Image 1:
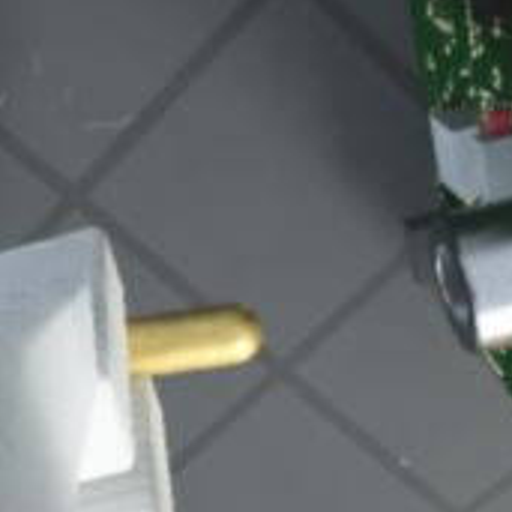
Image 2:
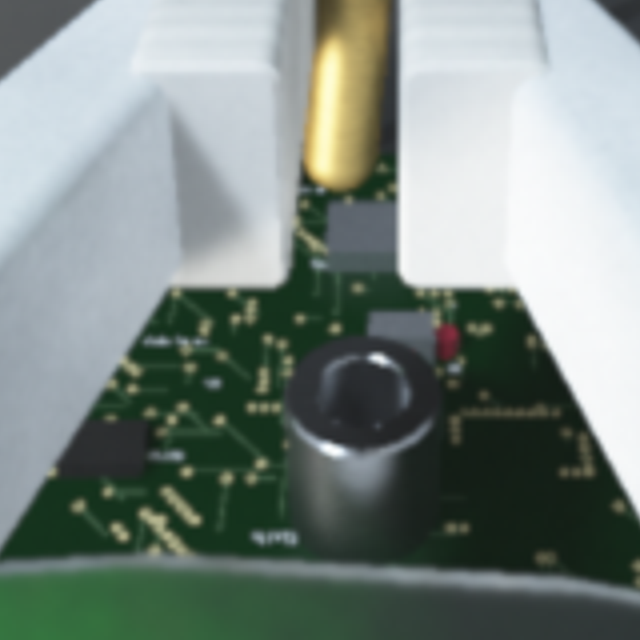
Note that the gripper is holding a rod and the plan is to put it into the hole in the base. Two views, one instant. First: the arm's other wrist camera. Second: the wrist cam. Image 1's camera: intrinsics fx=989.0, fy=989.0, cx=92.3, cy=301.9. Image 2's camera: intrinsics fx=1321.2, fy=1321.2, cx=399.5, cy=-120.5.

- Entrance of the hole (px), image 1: [451, 286]
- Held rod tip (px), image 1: [261, 328]
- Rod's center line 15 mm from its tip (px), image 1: [141, 346]
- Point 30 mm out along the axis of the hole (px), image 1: [194, 353]
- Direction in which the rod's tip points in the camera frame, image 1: [0.98, -0.15, -0.15]
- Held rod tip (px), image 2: [337, 182]
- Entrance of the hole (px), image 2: [362, 390]
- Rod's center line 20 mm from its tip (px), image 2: [352, 5]
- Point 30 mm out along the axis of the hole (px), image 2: [359, 153]
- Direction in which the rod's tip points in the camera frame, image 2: [-0.09, 0.93, 0.35]
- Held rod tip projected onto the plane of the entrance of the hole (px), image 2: [341, 344]
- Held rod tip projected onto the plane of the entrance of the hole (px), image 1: [436, 282]
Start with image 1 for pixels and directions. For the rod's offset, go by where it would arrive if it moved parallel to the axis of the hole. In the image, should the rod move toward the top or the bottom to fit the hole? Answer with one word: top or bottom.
bottom
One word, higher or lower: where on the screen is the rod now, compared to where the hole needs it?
higher
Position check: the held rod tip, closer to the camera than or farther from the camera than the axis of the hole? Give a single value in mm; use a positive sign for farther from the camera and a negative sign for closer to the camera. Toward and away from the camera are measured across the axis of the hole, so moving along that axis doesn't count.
+7
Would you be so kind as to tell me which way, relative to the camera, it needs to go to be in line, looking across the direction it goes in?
Toward the camera
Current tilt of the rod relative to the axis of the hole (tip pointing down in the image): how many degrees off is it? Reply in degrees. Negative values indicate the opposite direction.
+6
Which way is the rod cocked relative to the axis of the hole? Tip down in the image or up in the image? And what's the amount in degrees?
Down, 6°
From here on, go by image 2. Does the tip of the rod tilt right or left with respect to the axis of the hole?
Left
